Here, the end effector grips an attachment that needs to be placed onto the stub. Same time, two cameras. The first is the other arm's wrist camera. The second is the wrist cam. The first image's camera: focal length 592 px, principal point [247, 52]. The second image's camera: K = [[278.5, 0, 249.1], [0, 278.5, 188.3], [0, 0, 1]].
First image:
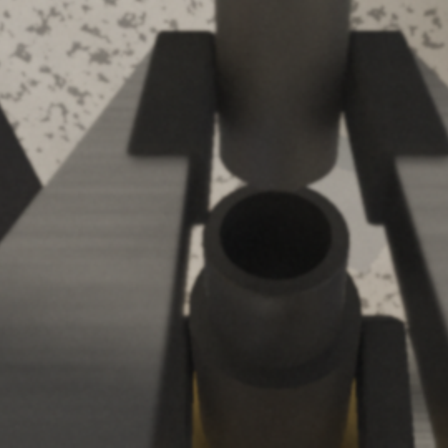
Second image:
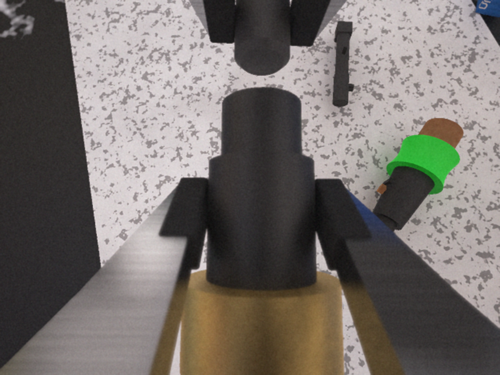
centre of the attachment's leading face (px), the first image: [275, 231]
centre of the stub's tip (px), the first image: [277, 160]
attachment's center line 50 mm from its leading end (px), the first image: [273, 398]
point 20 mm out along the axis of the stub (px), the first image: [274, 256]
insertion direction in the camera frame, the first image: [0.00, -0.88, -0.47]
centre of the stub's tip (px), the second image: [261, 63]
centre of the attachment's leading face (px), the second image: [261, 105]
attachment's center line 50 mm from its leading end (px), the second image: [260, 275]
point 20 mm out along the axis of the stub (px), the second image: [261, 123]
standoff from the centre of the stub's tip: 14.3 mm
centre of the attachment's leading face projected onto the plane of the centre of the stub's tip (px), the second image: [261, 62]
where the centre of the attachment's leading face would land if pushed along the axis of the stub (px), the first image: [277, 161]

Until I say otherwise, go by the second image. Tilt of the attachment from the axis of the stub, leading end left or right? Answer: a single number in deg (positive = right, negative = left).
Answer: -0.7

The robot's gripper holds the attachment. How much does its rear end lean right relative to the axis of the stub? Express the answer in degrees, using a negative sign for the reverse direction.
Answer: 0.7

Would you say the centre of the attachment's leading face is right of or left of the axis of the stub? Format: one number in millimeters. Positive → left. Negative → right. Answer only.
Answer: 0.0

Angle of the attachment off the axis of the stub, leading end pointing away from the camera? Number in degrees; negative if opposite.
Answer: -4.0
